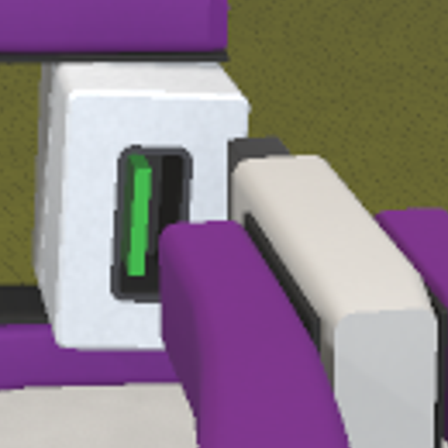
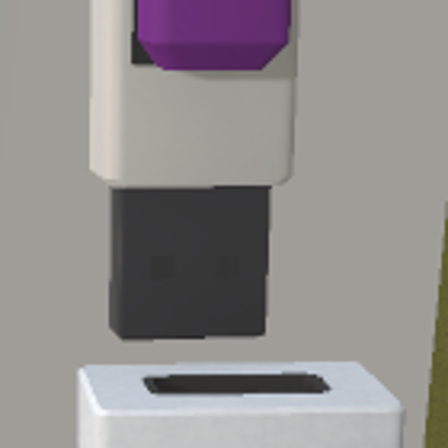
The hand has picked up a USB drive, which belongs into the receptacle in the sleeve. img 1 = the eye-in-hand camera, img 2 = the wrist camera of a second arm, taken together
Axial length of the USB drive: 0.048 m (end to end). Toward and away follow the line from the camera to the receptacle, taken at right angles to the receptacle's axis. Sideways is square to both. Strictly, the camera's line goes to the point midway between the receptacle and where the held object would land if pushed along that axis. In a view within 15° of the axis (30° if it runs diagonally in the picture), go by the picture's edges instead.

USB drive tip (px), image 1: x=252, y=205
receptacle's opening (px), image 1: x=151, y=225
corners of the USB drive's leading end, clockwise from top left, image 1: x=226, y=138, x=278, y=135, x=278, y=270, x=227, y=273
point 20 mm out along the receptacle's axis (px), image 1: x=186, y=296
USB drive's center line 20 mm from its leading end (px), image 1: x=299, y=274
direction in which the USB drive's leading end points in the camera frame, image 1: [-0.13, -0.40, 0.91]
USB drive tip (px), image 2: x=187, y=333
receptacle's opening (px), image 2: x=236, y=384
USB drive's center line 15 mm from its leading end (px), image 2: x=191, y=140
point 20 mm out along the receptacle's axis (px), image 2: x=244, y=114
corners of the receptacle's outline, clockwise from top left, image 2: x=151, y=378, x=310, y=375, x=323, y=390, x=159, y=393
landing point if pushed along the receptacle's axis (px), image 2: x=186, y=361
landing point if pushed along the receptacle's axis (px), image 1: x=248, y=198

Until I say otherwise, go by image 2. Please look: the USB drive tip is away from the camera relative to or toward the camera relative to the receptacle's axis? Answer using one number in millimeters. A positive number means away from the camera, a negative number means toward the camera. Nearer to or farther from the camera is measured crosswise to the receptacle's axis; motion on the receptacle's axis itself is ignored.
7.9

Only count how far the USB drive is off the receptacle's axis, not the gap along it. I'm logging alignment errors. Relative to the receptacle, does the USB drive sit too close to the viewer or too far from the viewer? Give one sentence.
It sits too far from the viewer.

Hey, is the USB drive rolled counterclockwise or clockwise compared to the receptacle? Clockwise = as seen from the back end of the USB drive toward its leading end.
counterclockwise

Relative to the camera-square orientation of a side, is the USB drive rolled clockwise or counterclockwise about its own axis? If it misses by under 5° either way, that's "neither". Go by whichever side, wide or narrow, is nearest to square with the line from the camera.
counterclockwise

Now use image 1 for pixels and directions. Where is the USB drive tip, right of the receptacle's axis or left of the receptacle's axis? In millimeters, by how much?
8.5 mm right
